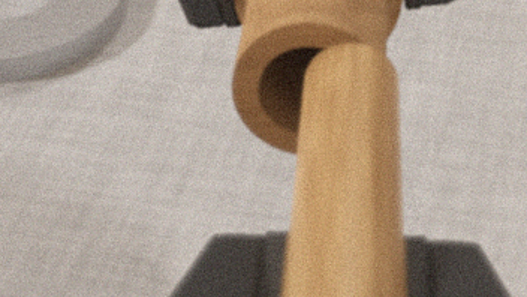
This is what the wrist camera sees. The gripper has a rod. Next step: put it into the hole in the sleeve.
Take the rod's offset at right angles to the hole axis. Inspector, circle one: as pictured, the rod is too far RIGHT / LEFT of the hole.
Right
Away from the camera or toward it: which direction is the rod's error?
Toward the camera.
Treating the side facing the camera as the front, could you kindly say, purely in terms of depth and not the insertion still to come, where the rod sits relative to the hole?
In front of it
